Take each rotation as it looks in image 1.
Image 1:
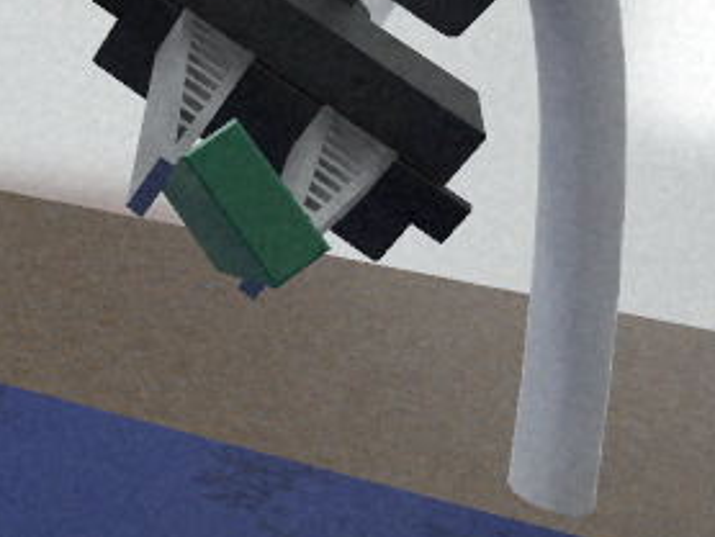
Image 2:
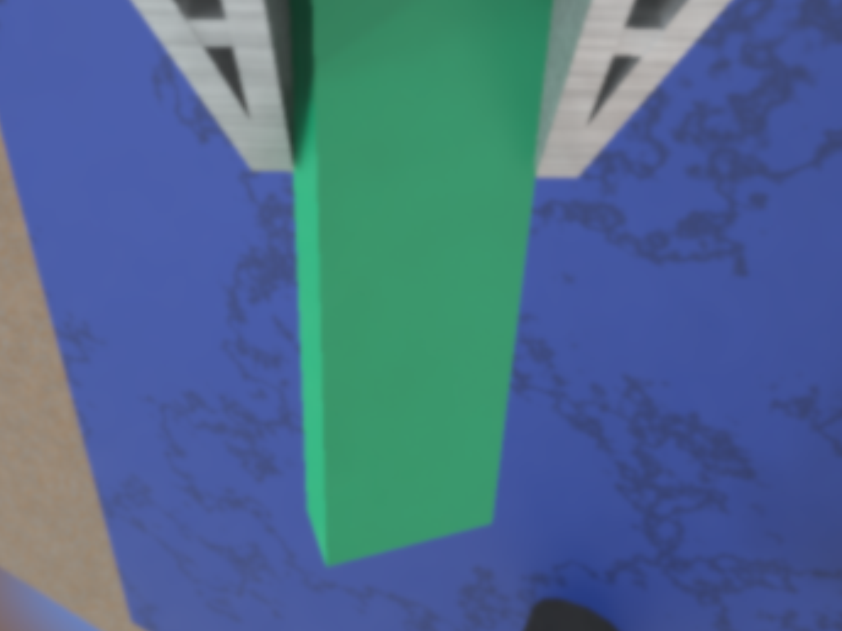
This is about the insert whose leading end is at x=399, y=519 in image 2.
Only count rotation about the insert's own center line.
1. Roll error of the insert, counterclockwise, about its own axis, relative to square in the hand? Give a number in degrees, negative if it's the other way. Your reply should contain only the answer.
-19
